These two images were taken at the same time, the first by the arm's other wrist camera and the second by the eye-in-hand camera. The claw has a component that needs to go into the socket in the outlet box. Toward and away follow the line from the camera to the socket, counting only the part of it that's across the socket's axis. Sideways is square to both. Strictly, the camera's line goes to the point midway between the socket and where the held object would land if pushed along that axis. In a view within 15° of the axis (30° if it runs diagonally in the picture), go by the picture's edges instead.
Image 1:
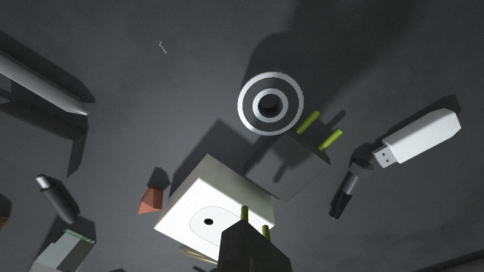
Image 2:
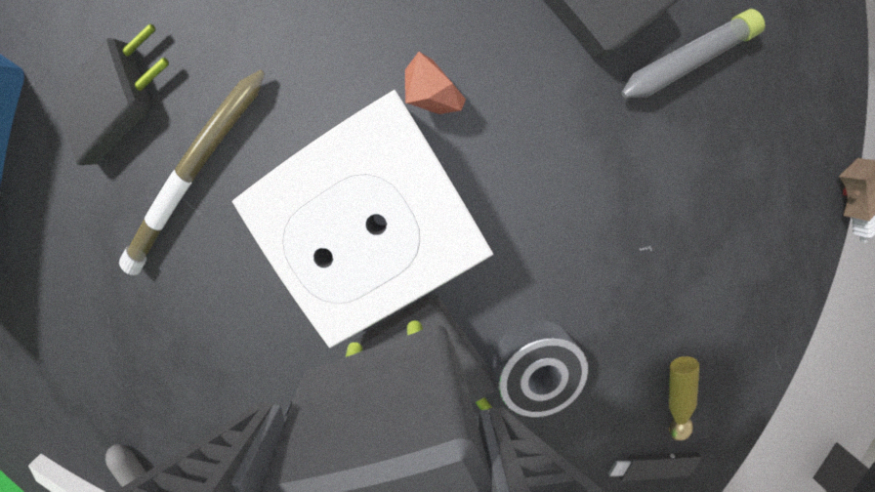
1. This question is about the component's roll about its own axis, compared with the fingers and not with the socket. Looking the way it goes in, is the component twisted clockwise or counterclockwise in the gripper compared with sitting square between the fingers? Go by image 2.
It's twisted counterclockwise in the gripper.

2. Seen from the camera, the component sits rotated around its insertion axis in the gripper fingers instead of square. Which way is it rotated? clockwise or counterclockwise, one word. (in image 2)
counterclockwise

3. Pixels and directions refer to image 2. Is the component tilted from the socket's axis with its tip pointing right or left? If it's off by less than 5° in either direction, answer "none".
none

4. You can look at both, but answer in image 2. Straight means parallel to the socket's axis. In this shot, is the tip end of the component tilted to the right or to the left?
It's tilted to the left.

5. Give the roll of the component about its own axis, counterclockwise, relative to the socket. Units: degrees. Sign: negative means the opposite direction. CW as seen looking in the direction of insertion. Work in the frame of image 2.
-10

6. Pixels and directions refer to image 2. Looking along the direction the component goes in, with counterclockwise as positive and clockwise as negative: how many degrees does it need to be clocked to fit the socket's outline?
10°

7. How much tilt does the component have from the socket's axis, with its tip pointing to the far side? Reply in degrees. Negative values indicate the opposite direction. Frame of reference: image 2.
-1

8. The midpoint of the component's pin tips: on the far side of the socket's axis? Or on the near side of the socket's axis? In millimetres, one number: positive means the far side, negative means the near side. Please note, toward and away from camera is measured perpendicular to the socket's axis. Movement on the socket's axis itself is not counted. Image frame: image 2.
20.4

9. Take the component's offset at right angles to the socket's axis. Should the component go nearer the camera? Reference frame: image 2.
Yes

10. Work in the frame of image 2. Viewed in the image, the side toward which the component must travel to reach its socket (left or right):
Left

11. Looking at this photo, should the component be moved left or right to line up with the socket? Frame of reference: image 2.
It should be moved left.
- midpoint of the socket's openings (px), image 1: (220, 228)
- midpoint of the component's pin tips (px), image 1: (255, 217)
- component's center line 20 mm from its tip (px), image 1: (257, 248)
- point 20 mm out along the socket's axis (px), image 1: (216, 258)
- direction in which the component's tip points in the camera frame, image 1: [0.01, -0.39, 0.92]
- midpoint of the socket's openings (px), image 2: (349, 241)
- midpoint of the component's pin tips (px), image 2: (384, 337)
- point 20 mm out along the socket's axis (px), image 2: (334, 258)
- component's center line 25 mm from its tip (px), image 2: (380, 386)
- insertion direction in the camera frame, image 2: [-0.04, -0.21, 0.98]
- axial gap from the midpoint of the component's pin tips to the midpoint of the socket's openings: 7.0 mm
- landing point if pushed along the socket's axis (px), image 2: (386, 328)
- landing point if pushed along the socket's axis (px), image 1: (254, 208)

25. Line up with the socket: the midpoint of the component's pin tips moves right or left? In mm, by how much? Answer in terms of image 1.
21.0 mm left

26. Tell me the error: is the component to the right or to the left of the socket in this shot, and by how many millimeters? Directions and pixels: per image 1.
To the right, 21.0 millimeters

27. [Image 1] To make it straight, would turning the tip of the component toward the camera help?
Yes

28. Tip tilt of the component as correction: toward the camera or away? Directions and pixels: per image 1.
As correction, the tip should be tilted 3° toward the camera.
